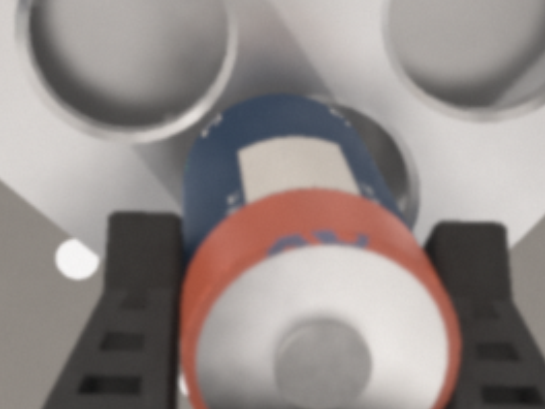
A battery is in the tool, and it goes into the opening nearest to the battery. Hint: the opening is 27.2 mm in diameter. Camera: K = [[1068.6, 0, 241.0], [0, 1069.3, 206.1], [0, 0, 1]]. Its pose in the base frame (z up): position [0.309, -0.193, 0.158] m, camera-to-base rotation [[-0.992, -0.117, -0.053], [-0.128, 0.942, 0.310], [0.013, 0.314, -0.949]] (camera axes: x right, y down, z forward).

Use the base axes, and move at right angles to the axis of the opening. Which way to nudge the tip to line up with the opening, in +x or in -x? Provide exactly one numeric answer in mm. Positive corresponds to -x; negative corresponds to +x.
+6
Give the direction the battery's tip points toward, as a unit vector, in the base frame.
[0.04, -0.03, -1.00]
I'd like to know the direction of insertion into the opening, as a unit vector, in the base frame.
[0.00, 0.00, -1.00]
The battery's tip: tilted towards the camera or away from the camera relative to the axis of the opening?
Towards
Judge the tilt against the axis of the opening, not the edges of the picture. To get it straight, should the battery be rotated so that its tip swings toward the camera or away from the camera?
Away from the camera
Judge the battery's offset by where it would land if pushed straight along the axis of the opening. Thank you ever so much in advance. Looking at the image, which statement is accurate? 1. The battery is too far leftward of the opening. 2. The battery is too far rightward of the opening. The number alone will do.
1
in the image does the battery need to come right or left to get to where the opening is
right
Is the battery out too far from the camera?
No
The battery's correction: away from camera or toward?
Away from the camera.
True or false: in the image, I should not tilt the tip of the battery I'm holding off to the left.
True
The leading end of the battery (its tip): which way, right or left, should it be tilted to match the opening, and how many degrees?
Right, 2°
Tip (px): [277, 185]
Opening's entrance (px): [315, 199]
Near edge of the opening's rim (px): [296, 105]
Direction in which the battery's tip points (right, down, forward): [-0.05, -0.35, 0.94]
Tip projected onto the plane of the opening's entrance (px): [276, 181]
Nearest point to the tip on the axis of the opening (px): [316, 203]
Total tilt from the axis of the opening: 3°
